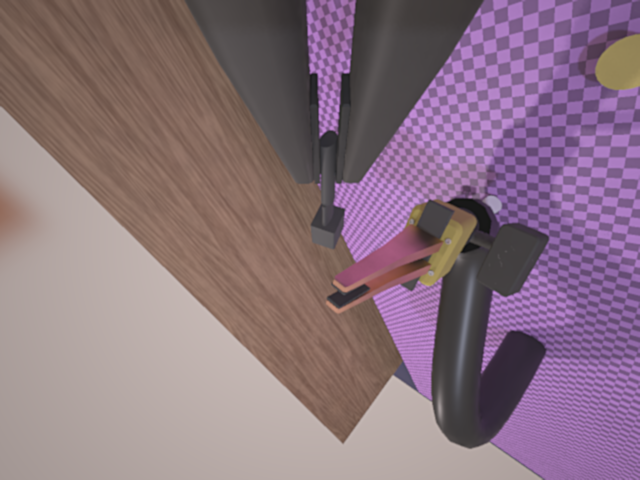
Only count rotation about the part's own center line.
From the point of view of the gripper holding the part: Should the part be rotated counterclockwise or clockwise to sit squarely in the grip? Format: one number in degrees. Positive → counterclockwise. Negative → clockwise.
22

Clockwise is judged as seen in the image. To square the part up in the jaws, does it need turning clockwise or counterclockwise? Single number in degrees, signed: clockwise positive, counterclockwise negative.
-22

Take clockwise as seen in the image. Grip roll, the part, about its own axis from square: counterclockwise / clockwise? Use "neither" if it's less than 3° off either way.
Clockwise

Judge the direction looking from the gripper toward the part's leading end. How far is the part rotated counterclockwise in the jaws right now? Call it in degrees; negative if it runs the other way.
-22
